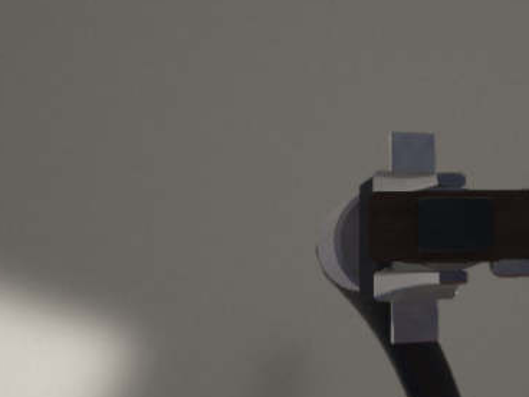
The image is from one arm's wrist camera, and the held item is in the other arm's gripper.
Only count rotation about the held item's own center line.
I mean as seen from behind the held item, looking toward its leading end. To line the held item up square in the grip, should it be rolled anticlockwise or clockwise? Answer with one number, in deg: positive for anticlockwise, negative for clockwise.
0
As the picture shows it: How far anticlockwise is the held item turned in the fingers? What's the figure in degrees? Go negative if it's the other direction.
0
